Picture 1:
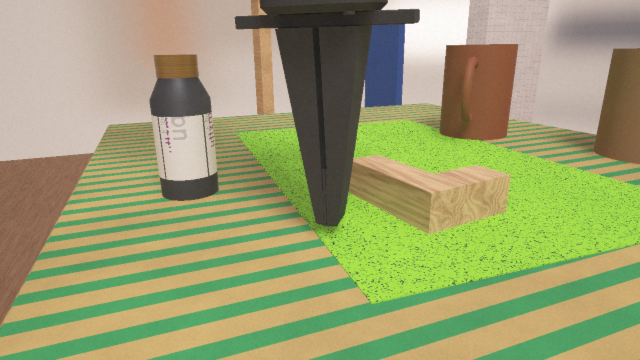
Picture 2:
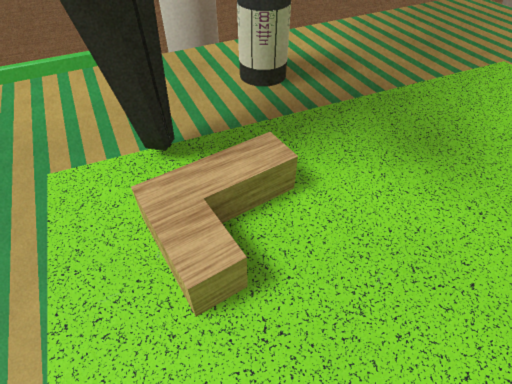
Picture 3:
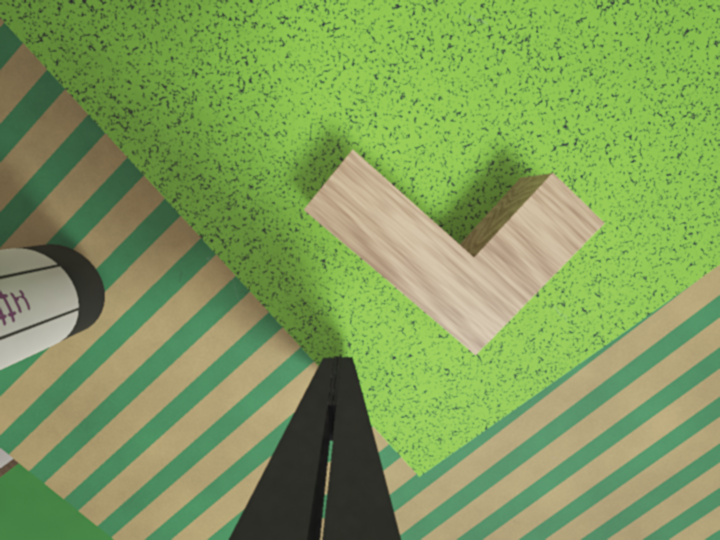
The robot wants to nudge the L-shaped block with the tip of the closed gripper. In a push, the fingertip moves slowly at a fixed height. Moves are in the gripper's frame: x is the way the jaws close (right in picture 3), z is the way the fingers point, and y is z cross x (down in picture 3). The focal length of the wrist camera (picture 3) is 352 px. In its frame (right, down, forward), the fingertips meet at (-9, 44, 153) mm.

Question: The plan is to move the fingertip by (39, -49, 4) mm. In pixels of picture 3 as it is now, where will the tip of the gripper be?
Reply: (431, 257)

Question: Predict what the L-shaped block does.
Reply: It slides along with almost no turn.
